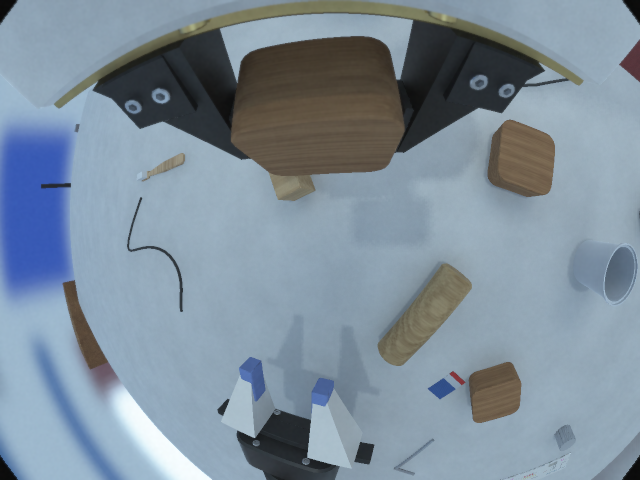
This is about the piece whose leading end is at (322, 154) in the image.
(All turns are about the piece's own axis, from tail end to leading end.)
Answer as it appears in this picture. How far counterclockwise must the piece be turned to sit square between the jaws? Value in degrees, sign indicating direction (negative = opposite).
-6.5
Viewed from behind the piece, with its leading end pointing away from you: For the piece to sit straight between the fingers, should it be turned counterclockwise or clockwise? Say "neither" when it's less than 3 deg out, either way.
counterclockwise
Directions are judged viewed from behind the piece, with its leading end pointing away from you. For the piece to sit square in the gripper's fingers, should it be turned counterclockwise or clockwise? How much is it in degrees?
counterclockwise, 6.5 deg
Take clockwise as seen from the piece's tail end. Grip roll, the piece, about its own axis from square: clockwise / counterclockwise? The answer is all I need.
clockwise
